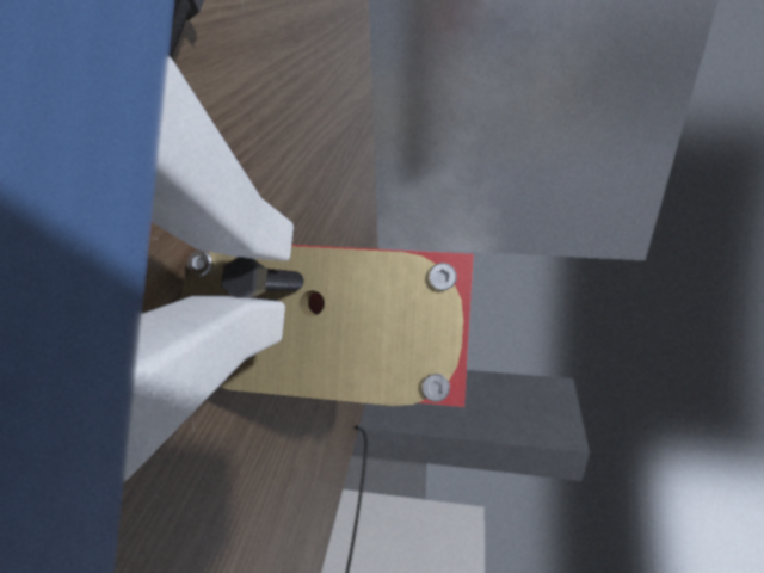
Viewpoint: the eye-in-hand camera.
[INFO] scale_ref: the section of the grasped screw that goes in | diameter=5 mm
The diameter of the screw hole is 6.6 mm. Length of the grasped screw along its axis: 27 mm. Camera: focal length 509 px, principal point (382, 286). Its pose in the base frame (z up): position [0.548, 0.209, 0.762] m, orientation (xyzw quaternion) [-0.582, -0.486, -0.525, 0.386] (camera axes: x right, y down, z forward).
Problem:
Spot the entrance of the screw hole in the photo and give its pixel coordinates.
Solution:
(312, 303)
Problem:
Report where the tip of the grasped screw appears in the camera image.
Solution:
(295, 280)
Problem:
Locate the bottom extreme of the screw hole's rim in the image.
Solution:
(311, 316)
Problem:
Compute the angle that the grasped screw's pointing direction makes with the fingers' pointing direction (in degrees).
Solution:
6 degrees
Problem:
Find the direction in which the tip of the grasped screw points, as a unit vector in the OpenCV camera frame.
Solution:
[0.26, 0.01, 0.96]
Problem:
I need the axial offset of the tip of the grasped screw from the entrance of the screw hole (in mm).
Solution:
1.7 mm
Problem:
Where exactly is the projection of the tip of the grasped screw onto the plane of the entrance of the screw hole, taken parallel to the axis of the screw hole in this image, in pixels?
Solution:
(297, 281)
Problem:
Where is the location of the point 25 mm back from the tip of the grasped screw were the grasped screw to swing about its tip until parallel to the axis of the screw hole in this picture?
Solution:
(255, 276)
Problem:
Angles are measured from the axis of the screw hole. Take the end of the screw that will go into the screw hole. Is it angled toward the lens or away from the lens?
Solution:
Toward the lens
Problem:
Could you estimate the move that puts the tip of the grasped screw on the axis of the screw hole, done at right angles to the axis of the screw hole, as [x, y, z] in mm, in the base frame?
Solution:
[5.1, -1.4, 4.1]
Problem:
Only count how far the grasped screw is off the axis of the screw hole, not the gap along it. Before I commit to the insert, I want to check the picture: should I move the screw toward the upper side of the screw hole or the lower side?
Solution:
Move it toward the lower side in the picture.
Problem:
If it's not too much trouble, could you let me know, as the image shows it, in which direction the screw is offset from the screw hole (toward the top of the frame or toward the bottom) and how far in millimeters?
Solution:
Toward the top of the frame, 5.4 mm
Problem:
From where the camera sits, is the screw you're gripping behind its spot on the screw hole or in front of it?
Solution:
Behind
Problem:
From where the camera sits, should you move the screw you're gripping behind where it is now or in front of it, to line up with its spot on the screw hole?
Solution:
In front
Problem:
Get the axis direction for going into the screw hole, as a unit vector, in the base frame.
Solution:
[0.25, 0.97, 0.00]
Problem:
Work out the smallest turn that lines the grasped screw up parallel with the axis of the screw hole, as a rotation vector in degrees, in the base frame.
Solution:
[-6, 2, -1]
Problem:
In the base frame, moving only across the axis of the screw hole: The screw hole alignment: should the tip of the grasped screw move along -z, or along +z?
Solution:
+z
